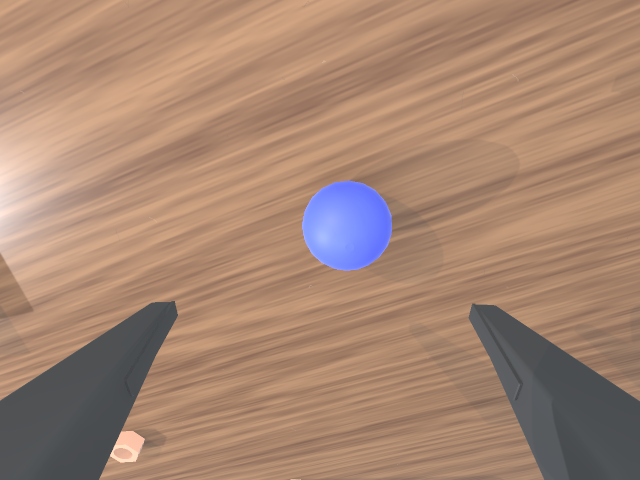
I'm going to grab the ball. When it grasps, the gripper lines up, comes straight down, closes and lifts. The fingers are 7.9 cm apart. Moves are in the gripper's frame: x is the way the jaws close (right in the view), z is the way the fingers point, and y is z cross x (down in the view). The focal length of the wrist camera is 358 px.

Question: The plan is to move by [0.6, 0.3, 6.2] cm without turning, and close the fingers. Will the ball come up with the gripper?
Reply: Yes.

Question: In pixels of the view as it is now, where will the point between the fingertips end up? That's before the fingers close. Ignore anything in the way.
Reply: [337, 221]
